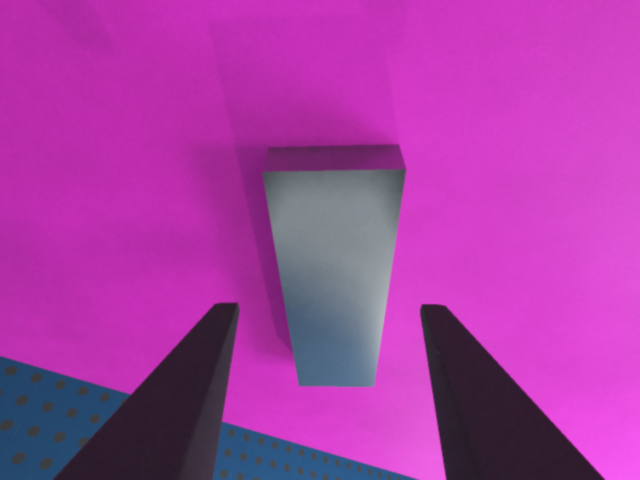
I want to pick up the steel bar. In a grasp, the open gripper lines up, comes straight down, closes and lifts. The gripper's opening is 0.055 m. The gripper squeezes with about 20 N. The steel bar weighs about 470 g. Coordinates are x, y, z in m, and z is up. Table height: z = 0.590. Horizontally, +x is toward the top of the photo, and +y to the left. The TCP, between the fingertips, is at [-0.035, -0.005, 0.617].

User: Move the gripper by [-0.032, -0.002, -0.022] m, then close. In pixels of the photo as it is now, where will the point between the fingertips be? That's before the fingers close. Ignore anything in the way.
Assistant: [333, 311]

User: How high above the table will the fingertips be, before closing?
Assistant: 0.006 m

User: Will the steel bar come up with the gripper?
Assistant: Yes.

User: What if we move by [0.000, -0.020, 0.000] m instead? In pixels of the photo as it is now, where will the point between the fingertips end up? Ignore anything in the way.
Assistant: [396, 308]

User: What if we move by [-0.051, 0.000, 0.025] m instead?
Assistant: [326, 454]

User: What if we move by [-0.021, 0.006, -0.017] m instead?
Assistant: [313, 302]
